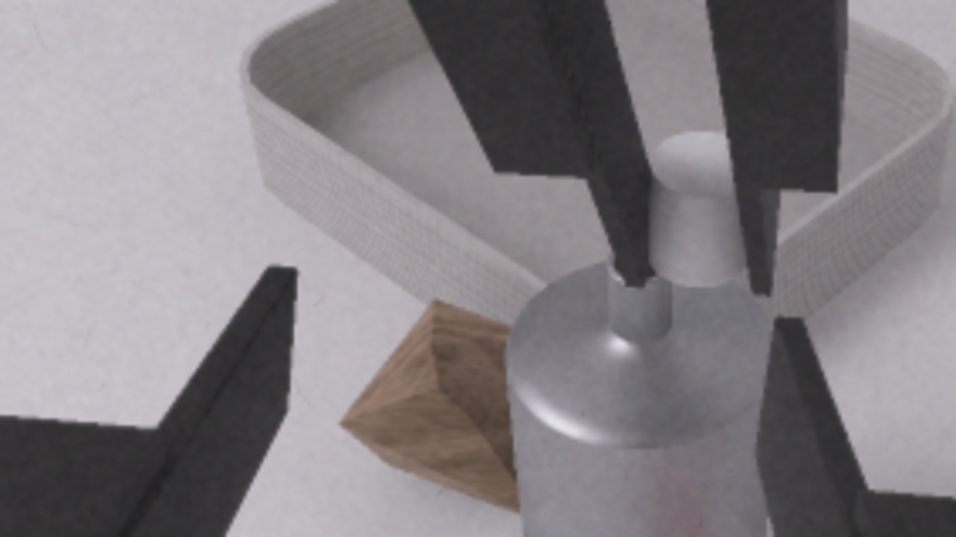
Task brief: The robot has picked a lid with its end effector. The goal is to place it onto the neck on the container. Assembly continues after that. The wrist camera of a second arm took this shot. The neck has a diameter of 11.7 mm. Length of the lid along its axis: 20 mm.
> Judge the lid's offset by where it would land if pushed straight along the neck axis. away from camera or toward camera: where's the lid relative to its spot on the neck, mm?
toward camera, 10 mm

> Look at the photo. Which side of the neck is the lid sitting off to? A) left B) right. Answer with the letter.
B

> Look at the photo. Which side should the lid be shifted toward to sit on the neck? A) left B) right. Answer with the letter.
A
